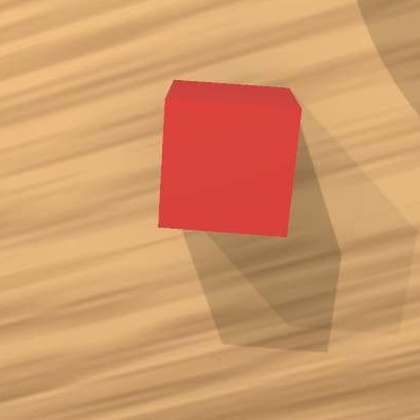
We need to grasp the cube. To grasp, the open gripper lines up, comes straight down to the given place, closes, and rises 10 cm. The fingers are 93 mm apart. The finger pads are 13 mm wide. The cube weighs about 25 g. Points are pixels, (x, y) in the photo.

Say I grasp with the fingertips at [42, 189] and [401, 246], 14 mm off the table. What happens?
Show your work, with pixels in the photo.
Way in: clear.
The fingers overlap it by 16 mm from their tips.
Width at the pads: 29 mm
Once gripped, the pads press on it head-on.
Weight: about 25 g
Center of mass: [227, 153], 14 mm horizontally from the middle of where it's gripped
The pads can hold that.
Answer: It's held firmly, and lifts cleanly.
